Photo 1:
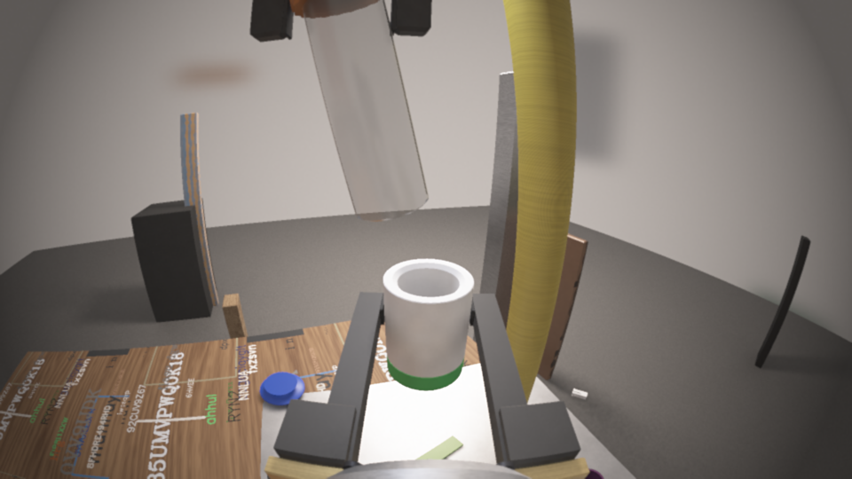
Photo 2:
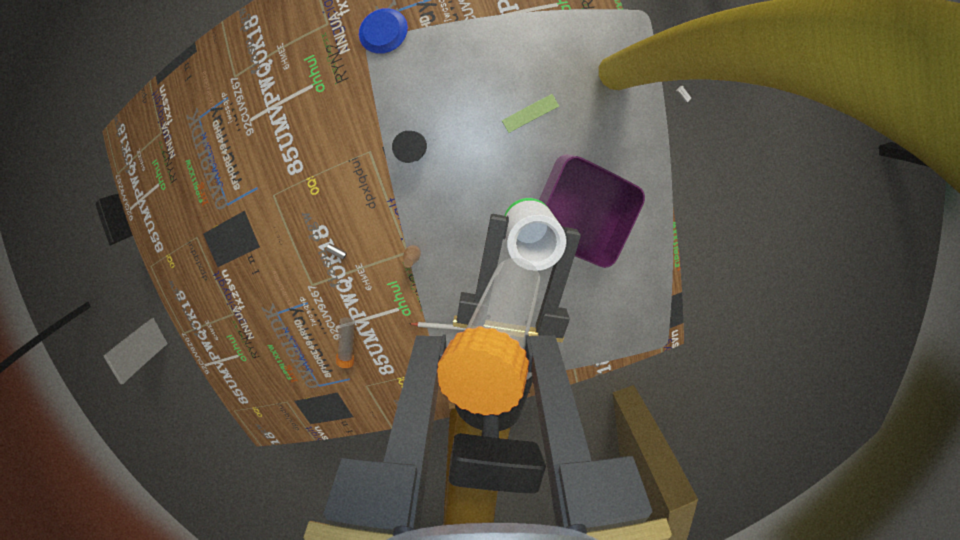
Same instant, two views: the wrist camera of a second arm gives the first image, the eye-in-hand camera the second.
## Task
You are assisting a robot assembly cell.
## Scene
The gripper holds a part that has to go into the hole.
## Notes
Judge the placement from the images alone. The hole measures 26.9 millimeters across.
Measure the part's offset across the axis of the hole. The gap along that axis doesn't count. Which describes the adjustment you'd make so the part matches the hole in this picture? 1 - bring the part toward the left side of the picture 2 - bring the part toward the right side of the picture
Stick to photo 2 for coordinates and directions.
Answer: 2

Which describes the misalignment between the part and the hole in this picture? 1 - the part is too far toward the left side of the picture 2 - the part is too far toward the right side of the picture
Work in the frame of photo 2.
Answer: 1

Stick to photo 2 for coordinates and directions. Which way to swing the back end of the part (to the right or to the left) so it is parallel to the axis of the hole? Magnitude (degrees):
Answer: 14 degrees right

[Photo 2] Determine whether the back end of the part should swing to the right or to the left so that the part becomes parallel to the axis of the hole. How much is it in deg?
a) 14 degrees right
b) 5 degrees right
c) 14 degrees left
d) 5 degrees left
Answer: a

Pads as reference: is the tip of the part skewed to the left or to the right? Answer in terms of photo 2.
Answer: Right

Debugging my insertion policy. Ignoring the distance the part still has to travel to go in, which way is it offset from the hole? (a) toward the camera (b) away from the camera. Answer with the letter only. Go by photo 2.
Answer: b
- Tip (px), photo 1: x=392, y=207
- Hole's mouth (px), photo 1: x=428, y=278
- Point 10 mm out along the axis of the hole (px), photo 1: x=429, y=256
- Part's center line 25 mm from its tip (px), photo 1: x=374, y=138
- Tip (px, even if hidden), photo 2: x=517, y=278
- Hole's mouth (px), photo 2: x=537, y=243
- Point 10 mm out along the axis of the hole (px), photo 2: x=539, y=249
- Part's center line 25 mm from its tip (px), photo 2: x=509, y=300
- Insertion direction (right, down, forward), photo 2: [0.00, -0.40, 0.91]
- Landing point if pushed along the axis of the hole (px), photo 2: x=512, y=256
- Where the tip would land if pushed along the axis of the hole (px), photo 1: x=393, y=290

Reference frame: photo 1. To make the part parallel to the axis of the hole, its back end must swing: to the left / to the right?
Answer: Right

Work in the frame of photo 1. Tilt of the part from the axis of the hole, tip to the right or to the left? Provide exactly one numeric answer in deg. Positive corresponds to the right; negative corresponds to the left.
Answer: 14
